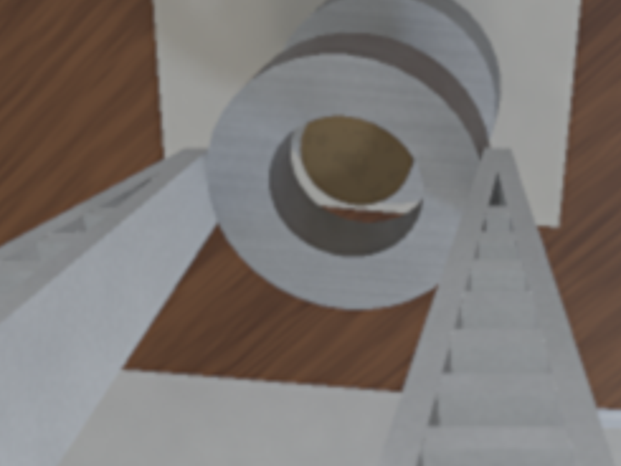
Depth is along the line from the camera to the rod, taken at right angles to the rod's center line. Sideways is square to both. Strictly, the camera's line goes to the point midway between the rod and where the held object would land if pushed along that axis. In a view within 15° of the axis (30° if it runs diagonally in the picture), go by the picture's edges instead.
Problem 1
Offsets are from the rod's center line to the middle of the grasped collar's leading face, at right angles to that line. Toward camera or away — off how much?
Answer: 1.7 mm toward the camera.
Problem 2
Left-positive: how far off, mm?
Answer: -1.3 mm
